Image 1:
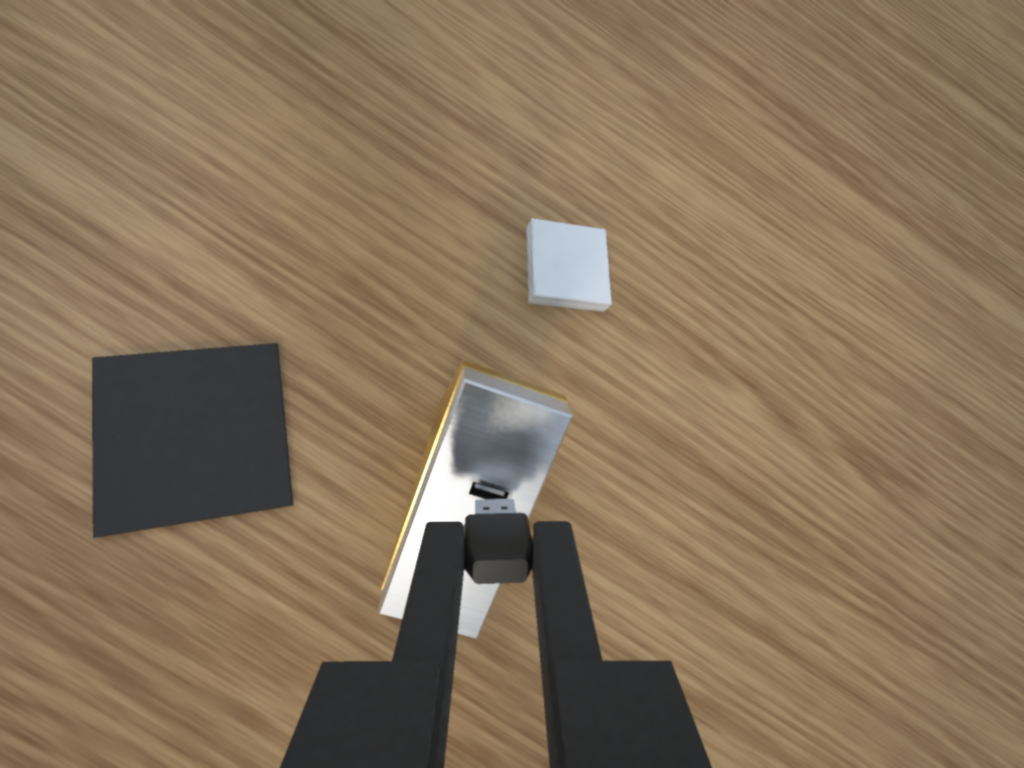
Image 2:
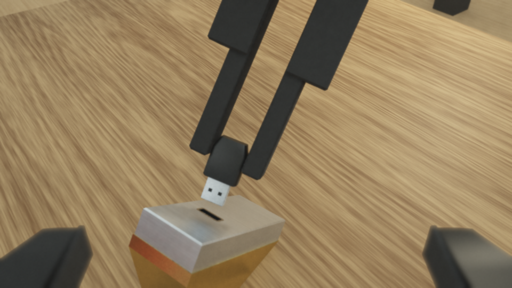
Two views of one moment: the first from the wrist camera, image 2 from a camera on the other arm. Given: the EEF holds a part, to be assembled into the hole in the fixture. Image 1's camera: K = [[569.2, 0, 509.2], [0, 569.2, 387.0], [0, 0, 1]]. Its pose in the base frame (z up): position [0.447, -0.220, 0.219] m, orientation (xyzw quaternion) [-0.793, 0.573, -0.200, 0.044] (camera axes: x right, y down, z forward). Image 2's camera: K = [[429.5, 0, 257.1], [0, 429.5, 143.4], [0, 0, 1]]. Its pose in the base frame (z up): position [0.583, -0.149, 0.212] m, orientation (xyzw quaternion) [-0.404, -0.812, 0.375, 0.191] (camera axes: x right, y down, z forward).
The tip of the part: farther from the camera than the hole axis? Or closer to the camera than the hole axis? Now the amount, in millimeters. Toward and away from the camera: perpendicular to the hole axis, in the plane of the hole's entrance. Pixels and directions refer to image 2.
0.8 mm farther
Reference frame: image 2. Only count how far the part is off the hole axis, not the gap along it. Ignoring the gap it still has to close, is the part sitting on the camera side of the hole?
No
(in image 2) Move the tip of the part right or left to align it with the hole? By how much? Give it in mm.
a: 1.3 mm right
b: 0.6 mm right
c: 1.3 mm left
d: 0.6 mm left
a
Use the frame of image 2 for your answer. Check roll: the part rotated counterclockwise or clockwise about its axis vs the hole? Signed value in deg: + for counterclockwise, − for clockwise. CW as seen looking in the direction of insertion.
20
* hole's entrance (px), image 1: (488, 493)
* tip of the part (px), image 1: (494, 505)
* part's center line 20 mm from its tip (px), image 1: (497, 541)
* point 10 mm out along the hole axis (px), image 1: (490, 509)
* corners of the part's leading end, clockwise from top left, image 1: (474, 499), (514, 498), (513, 511), (474, 512)
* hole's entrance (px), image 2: (210, 214)
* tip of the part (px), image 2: (212, 201)
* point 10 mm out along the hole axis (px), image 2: (216, 196)
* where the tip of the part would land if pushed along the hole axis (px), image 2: (207, 213)
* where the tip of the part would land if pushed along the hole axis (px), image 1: (493, 494)
